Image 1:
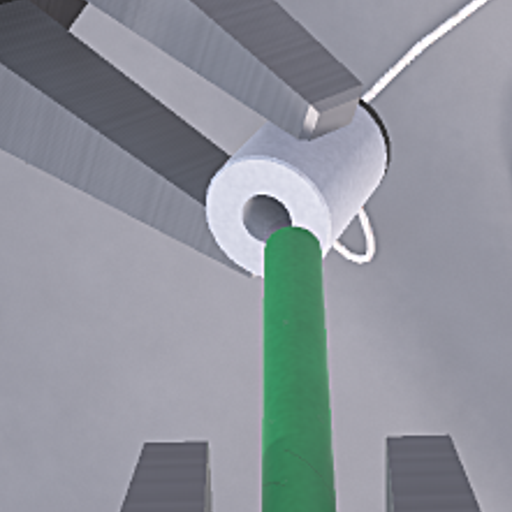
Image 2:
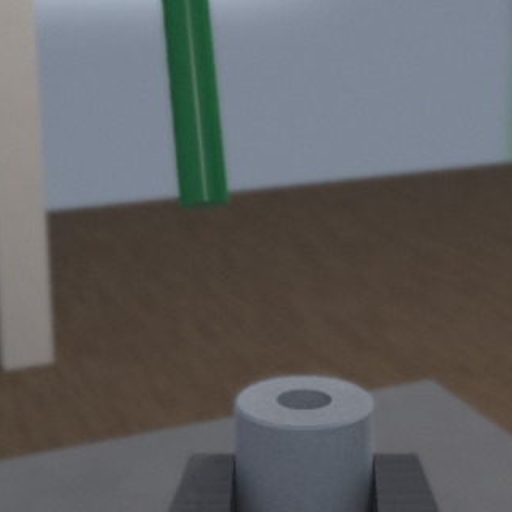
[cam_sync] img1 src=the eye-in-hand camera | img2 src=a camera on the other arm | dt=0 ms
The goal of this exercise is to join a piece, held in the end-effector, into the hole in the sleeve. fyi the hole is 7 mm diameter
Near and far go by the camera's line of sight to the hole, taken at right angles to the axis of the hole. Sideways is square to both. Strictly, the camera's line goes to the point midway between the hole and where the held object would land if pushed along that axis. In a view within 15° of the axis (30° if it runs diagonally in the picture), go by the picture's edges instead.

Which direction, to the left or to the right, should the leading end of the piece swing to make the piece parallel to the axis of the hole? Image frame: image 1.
right

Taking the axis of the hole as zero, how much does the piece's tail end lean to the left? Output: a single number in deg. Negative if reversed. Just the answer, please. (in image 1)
-18

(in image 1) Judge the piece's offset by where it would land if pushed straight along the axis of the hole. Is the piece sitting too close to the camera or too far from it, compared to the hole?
Too close

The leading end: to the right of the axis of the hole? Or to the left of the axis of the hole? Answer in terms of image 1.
right

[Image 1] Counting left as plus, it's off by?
-4.9 mm

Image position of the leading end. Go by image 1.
[292, 251]

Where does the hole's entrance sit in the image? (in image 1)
[266, 219]

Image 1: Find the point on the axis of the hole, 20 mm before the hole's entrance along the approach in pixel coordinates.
[202, 293]

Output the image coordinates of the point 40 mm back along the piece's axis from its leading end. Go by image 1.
[298, 471]

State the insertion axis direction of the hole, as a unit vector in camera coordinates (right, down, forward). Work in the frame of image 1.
[0.36, -0.32, 0.88]

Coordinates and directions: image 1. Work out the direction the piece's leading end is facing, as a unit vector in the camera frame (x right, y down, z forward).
[-0.02, -0.35, 0.94]

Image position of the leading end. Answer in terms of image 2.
[204, 205]

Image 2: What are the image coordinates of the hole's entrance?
[303, 399]

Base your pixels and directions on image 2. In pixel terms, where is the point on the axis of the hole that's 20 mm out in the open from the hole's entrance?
[303, 244]

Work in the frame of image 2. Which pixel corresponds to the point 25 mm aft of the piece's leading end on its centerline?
[187, 22]

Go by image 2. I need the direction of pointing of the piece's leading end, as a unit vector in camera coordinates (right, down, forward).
[0.11, 0.97, -0.20]

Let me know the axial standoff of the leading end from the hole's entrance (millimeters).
23.0 mm

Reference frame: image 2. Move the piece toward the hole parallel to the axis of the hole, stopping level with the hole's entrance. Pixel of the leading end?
[207, 373]

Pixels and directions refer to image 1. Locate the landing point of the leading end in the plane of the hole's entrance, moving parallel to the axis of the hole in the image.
[360, 167]
